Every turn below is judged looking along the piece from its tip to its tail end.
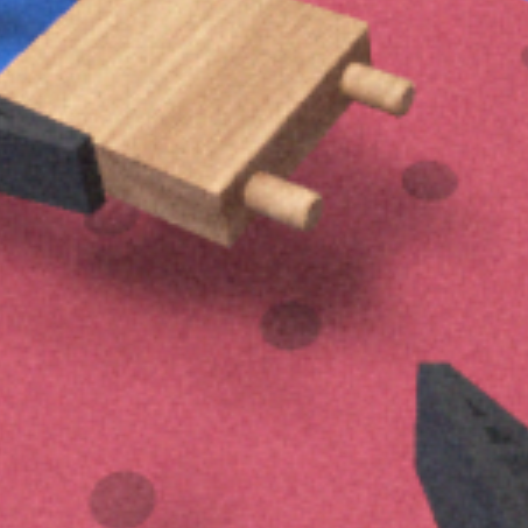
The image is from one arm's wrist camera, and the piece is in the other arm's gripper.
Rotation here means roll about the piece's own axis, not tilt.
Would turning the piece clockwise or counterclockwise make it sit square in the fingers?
Clockwise
